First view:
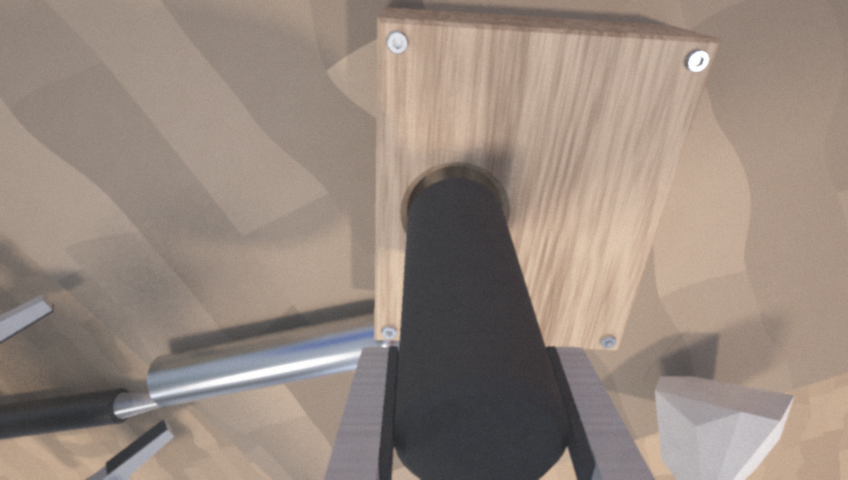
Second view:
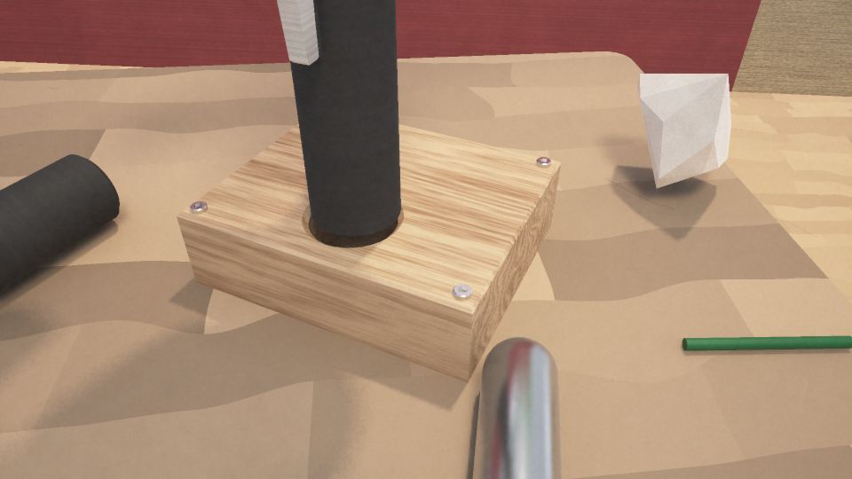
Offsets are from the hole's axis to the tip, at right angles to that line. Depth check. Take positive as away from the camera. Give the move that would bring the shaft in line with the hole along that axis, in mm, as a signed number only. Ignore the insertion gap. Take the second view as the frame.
+0.7
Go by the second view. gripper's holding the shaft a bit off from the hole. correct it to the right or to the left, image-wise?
to the left
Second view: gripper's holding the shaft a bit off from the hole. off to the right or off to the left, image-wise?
to the right
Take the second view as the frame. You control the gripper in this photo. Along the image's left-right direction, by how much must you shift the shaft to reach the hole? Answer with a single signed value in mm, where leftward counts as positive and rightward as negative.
+1.3 mm
